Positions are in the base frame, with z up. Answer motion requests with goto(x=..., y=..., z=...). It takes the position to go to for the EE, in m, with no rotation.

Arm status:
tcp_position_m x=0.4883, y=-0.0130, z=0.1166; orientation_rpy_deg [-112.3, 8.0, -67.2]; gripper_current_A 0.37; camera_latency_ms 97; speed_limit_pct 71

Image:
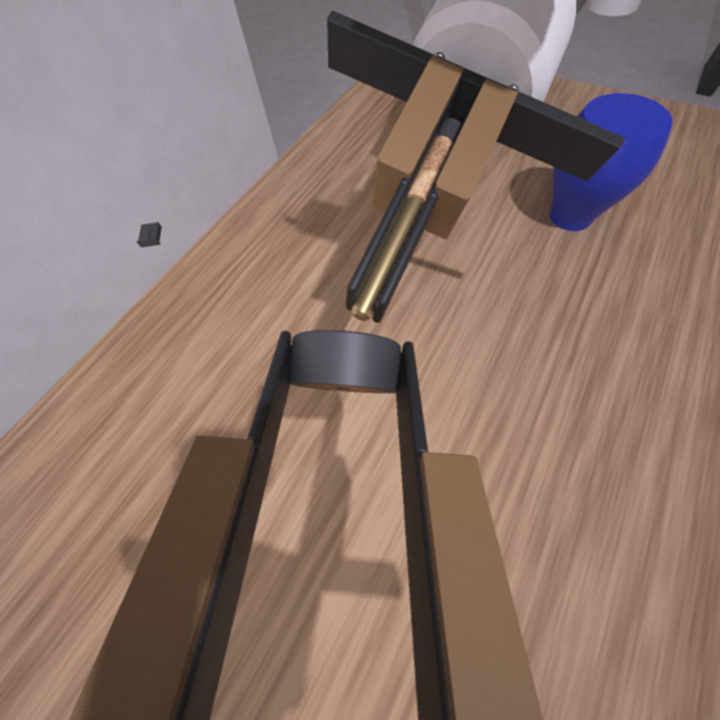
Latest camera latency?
97 ms

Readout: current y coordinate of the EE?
-0.0130 m
